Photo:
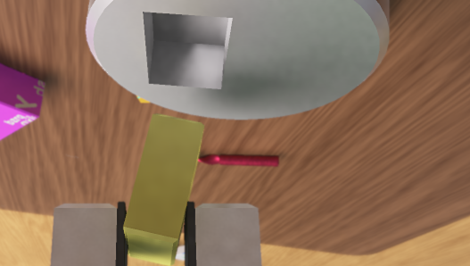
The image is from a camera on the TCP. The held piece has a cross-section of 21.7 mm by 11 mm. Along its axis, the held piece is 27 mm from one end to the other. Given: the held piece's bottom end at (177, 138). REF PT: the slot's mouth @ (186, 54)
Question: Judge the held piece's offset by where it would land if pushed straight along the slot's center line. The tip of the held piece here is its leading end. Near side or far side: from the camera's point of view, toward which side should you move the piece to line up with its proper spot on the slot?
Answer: Near side
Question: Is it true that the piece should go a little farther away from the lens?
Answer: No
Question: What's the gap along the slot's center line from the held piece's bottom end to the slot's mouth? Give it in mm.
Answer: 11.8 mm
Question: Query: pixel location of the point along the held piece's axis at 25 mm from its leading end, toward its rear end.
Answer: (151, 243)
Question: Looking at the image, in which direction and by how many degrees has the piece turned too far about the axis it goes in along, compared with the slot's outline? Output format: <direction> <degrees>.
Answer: clockwise 2
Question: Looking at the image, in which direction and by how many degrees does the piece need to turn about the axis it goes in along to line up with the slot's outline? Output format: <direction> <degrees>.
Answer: counterclockwise 2
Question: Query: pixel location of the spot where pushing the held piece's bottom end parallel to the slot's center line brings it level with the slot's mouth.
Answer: (181, 90)
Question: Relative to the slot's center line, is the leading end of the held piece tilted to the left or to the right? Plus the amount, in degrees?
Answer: right, 7°
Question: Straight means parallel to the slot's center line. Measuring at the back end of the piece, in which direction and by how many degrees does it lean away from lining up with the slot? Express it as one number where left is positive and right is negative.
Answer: +7°
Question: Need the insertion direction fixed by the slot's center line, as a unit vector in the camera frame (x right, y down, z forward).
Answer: [0.10, -0.96, 0.27]
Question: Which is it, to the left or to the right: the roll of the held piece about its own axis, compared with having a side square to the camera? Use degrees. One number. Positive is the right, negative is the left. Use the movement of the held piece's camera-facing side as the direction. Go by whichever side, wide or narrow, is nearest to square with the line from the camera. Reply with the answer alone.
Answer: -4
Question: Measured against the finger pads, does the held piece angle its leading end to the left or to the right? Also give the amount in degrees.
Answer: right, 13°
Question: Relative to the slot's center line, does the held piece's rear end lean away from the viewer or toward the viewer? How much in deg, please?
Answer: toward, 2°
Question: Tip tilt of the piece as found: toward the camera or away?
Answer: As found, the tip is tilted 2° away from the camera.
